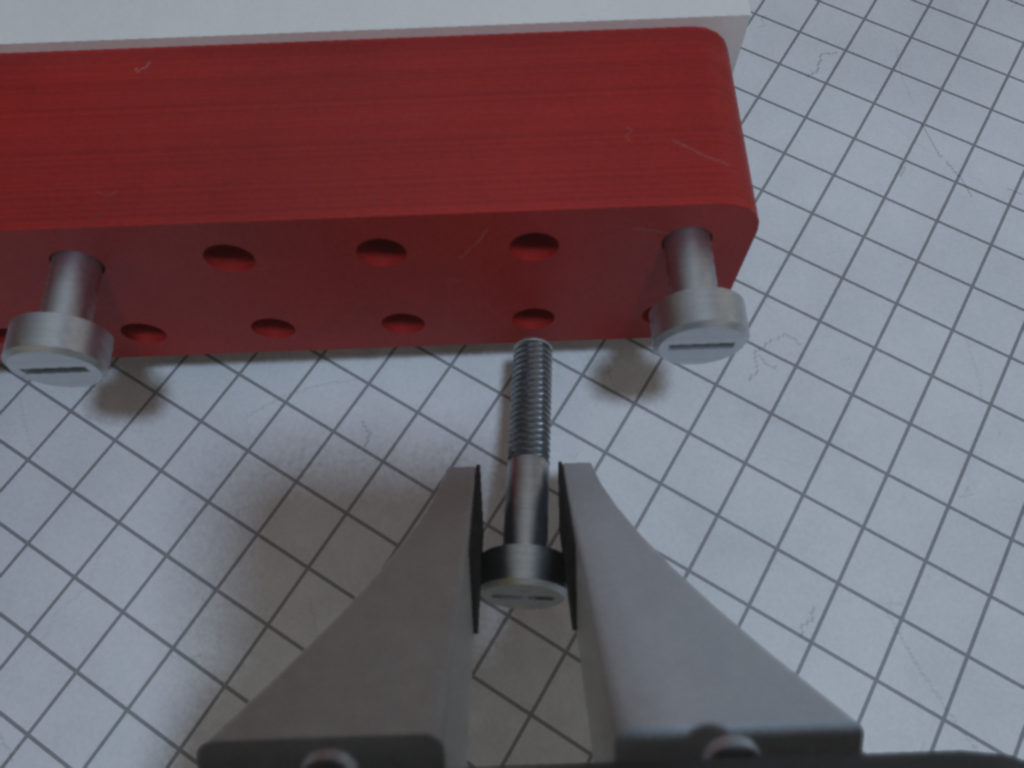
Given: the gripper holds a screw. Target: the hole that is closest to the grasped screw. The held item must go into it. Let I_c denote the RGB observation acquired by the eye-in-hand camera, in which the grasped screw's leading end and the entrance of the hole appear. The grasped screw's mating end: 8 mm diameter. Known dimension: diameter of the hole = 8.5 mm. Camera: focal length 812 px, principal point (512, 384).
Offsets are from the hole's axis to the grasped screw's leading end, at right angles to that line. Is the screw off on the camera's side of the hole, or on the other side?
the other side
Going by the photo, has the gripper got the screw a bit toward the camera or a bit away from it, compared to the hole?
A bit away from the camera, 3.6 mm.
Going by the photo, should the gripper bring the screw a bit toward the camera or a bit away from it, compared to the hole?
A bit toward the camera, 3.6 mm.
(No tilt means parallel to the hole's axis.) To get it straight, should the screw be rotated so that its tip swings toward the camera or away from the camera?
Toward the camera
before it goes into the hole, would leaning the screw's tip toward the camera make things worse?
no
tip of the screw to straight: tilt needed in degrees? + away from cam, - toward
-8.5°
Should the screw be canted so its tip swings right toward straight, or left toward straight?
Left
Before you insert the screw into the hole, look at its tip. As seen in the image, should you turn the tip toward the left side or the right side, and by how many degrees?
The left side, 4.1 degrees
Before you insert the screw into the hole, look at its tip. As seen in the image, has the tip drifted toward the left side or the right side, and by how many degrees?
The right side, 4.1 degrees
